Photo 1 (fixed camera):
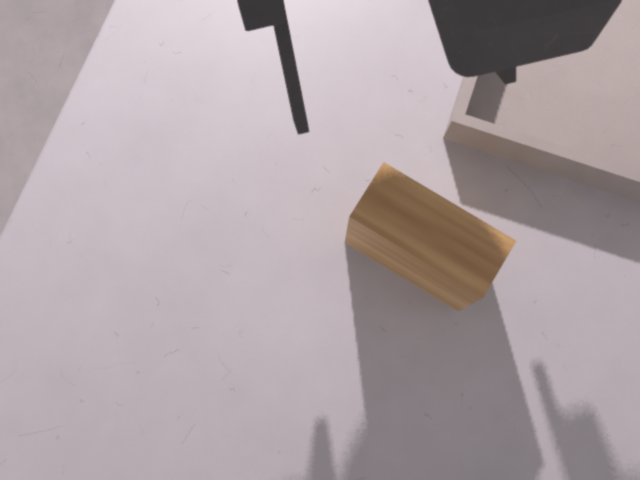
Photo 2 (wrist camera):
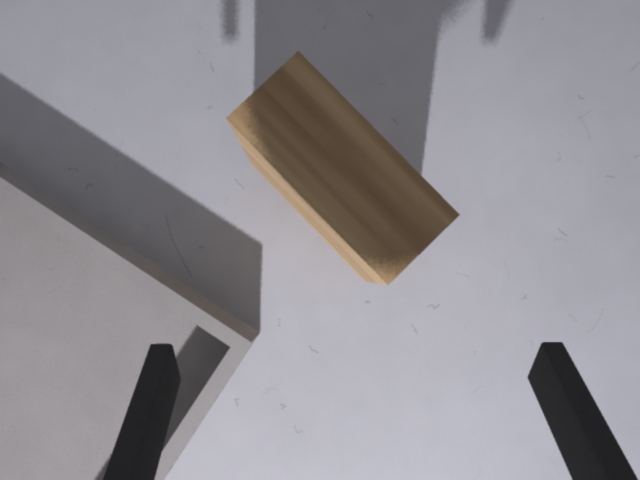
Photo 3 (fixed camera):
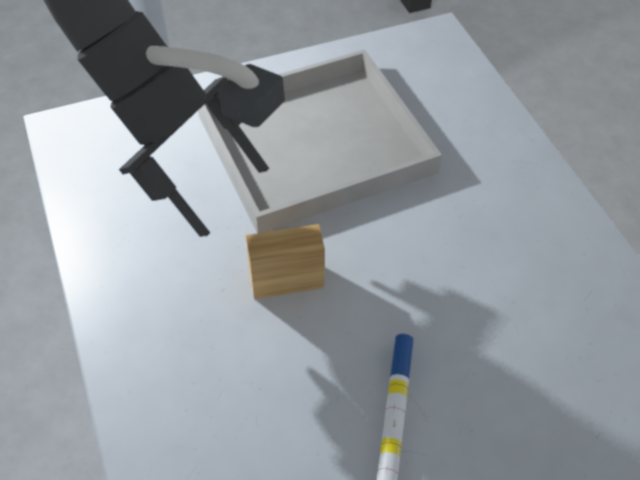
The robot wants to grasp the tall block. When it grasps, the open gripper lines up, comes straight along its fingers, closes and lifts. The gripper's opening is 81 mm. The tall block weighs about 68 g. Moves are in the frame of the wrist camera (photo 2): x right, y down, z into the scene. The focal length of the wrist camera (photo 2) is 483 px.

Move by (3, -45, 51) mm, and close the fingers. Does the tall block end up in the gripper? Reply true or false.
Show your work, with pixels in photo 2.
Open fingertips: (233, 187) and (475, 187)
Their height above the table: 36 mm
Way in: clear.
The fingers overlap it by 37 mm from their tips.
Width at the pads: 54 mm
Once gripped, the pads press on it head-on.
Weight: about 68 g
Center of mass: (337, 185)
The pads can hold that.
Answer: true
